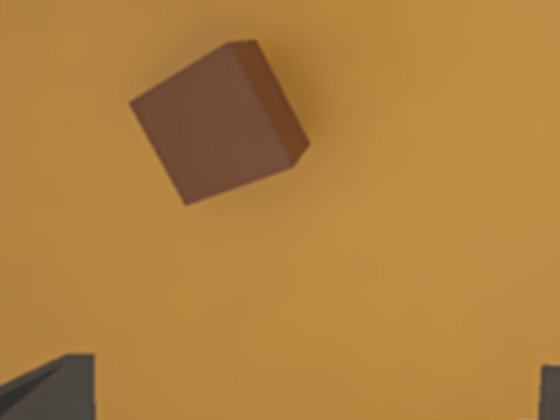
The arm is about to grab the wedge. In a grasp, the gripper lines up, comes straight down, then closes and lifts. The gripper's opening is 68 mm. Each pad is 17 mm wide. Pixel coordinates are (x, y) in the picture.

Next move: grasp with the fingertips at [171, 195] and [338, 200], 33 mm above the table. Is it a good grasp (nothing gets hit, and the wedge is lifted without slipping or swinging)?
No
